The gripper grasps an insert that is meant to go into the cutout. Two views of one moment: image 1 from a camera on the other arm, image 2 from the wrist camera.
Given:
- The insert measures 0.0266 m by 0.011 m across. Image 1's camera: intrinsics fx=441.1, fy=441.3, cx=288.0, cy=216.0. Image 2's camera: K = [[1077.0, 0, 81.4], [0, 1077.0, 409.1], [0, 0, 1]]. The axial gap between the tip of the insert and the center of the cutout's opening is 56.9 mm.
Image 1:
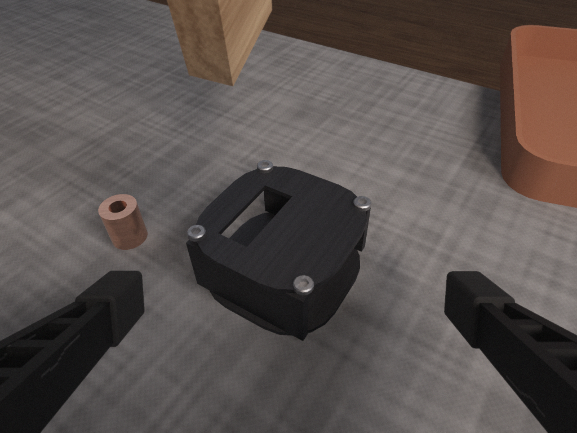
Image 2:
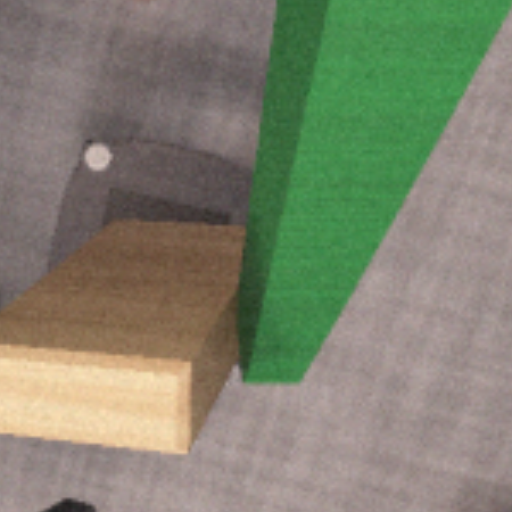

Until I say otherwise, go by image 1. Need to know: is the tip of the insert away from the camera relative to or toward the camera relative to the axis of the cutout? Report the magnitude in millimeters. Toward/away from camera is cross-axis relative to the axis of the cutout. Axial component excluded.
away, 1 mm
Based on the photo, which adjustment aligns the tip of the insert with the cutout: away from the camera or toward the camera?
toward
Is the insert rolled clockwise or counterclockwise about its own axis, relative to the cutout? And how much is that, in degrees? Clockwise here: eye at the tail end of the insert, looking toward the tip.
counterclockwise, 13°
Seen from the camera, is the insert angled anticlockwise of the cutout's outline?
Yes
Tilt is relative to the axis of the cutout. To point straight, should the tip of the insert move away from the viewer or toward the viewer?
toward
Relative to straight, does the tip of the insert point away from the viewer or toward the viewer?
away
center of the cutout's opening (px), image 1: (256, 214)
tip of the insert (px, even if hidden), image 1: (232, 45)
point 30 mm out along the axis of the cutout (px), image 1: (248, 139)
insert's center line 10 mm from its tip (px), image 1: (227, 9)
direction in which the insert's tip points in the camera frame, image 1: [0.01, 0.44, 0.90]
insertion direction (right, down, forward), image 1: [0.02, 0.71, 0.71]
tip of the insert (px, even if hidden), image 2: (194, 254)
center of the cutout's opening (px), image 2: (164, 226)
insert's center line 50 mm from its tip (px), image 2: (110, 354)
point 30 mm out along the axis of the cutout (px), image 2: (176, 245)
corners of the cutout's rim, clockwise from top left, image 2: (110, 186), (231, 214), (218, 266), (98, 238)
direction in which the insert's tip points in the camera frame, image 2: [0.30, -0.37, 0.88]
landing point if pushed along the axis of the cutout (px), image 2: (167, 217)
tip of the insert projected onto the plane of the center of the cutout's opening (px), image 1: (251, 211)
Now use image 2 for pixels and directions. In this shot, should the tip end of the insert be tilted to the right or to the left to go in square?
It should be tilted to the left.
